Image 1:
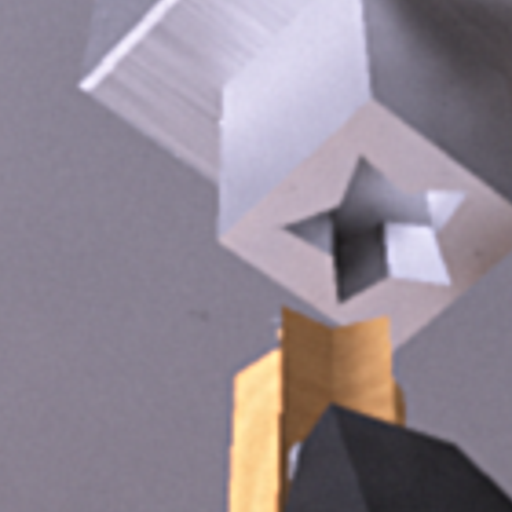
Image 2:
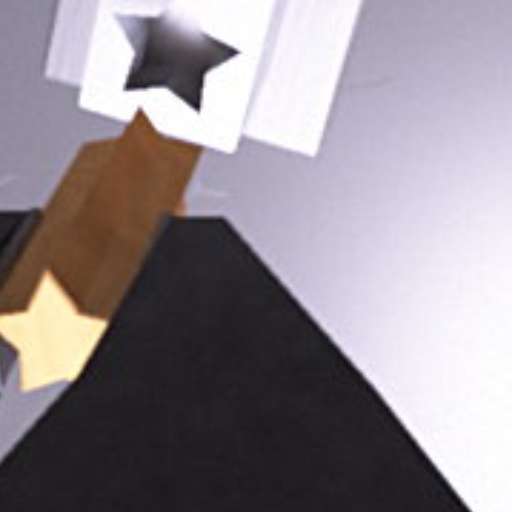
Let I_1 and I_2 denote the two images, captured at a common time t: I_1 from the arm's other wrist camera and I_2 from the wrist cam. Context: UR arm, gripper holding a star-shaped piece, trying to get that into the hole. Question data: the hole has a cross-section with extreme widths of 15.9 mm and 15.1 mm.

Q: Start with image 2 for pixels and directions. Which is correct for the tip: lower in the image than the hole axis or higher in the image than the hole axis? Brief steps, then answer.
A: Tip at (145, 161), hole at (172, 52)
Gap along the axis ≈ 17.4 mm
Pushed straight in, it lands at (185, 95)
Its miss has a component of 42.8 px down in the image
Scale that way ≈ 8.24 px/mm
Offset = 42.8 / 8.24 = 5.2 mm
So: Lower

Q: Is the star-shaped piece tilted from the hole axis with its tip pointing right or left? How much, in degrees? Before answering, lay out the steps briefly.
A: Tip at (145, 161)
30 mm back along its center line: (65, 324)
If it were straight, that would be at (54, 318)
The difference has a component of 10.5 px right
At about 11.48 px/mm, that's 10.5 / 11.48 = 0.9 mm
Its rear end leans asin(0.9 / 30) = 2° that way, so its tip points left
So: 2° left

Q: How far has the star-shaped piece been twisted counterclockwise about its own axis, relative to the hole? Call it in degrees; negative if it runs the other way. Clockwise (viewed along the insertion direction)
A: 16
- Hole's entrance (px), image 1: (379, 234)
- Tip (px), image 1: (324, 361)
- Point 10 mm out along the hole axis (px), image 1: (387, 310)
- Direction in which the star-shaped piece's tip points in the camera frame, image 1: [0.00, -0.49, 0.87]
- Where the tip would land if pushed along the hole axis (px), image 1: (318, 223)

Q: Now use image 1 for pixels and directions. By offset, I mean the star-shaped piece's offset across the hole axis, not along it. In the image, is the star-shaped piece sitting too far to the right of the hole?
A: No

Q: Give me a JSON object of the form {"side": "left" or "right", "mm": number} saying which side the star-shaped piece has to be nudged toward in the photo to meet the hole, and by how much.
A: {"side": "right", "mm": 5.0}
